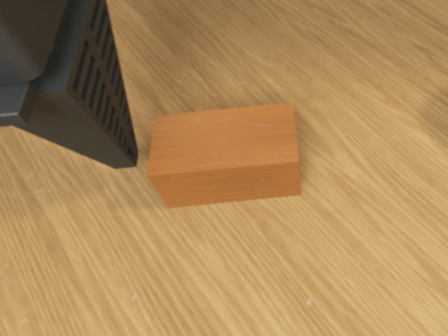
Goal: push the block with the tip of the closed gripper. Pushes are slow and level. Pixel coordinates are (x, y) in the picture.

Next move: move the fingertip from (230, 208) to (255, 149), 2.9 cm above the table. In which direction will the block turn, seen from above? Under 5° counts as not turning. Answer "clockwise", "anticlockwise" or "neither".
anticlockwise
